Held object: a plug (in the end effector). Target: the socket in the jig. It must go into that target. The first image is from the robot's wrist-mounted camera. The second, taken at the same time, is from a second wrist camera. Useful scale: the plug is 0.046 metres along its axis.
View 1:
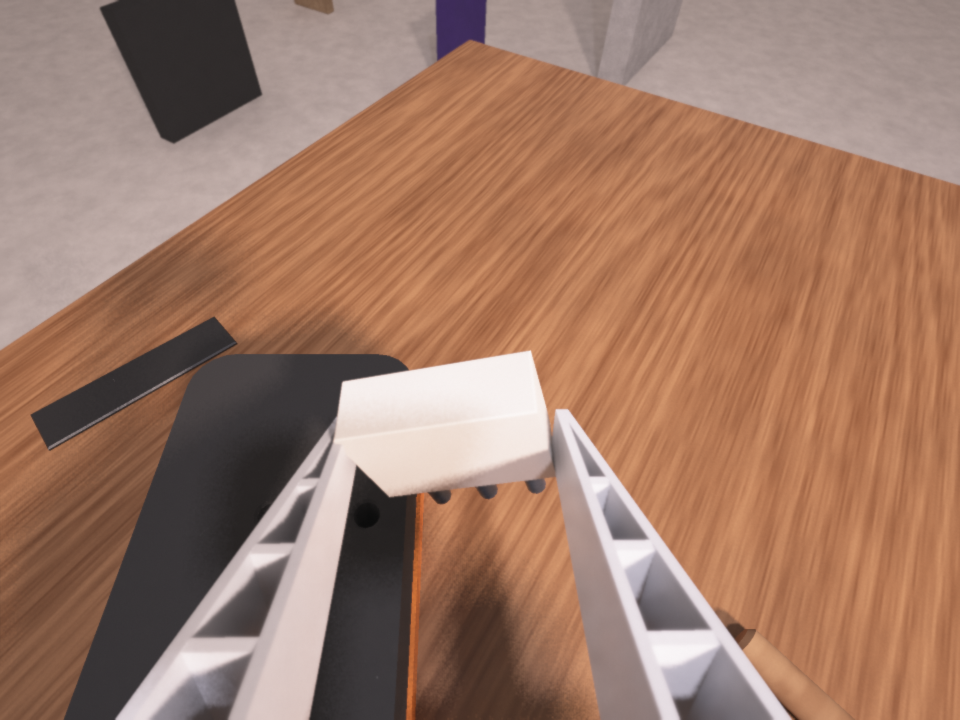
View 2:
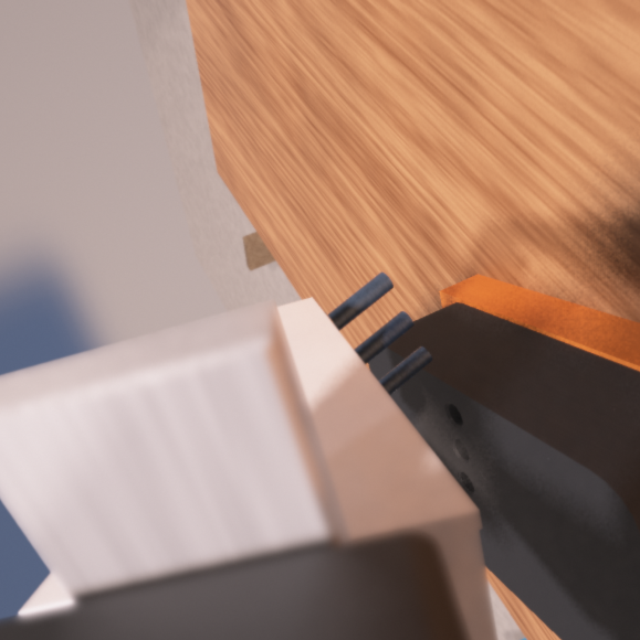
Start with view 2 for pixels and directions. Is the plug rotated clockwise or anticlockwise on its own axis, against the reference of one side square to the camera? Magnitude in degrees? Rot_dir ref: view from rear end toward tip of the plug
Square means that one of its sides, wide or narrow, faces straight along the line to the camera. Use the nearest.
32° clockwise
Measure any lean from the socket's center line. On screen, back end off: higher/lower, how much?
Lower, 14°
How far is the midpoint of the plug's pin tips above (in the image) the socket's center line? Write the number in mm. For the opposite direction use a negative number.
37.4
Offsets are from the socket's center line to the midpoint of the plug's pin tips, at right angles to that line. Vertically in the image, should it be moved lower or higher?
Lower
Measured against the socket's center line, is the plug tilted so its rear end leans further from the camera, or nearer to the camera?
Further
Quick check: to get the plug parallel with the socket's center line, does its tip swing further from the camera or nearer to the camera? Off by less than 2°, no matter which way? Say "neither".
Further
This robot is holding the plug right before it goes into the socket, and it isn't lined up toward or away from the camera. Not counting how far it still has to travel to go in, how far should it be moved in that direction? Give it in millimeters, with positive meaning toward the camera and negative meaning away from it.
-21.0 mm
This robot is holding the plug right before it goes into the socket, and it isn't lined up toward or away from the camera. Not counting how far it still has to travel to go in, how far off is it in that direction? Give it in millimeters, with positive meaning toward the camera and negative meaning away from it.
+21.0 mm
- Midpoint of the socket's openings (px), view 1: (318, 514)
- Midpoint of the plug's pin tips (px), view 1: (488, 490)
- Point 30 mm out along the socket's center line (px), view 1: (288, 460)
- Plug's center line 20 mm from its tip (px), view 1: (468, 456)
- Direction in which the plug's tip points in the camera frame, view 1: [0.25, 0.56, 0.79]
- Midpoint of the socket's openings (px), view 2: (460, 450)
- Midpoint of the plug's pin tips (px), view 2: (407, 318)
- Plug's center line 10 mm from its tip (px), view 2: (376, 343)
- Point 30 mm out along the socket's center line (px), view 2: (367, 497)
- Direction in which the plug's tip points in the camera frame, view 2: [0.78, -0.63, 0.07]
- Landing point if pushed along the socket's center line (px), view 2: (427, 309)
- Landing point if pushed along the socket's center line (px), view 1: (487, 499)
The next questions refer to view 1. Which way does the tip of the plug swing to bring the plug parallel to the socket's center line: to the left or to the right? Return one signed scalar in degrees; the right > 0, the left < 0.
-16
